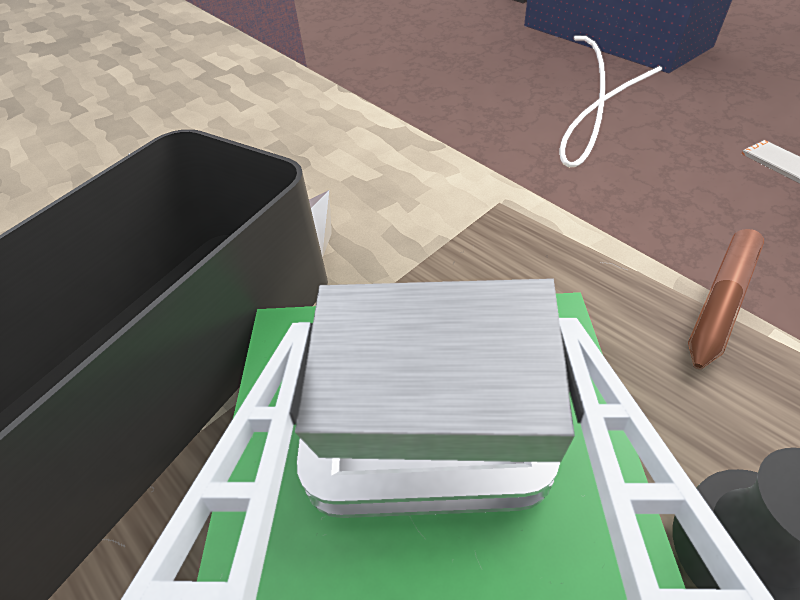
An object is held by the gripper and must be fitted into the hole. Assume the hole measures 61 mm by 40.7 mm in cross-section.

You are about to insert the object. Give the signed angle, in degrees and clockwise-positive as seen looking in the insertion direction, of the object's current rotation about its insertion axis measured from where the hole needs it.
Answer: +5°
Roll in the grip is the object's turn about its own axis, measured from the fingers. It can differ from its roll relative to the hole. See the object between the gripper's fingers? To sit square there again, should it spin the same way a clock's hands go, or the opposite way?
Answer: It should spin the opposite way to a clock's hands, by 2°.
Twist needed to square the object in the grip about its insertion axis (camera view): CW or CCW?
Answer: CCW
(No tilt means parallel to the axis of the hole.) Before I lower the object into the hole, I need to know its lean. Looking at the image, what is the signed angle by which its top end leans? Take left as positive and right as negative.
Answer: 4°
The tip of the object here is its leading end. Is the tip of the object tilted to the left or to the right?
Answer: The tip is tilted to the right.
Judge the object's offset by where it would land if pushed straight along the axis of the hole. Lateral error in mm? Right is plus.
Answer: 3.1 mm
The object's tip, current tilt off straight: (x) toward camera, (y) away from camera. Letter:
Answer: y
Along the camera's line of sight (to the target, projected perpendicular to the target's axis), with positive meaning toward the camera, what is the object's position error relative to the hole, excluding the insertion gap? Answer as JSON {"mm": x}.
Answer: {"mm": 17.0}
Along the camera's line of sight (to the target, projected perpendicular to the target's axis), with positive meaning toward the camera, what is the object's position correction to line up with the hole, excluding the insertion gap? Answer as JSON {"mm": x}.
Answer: {"mm": -17.0}
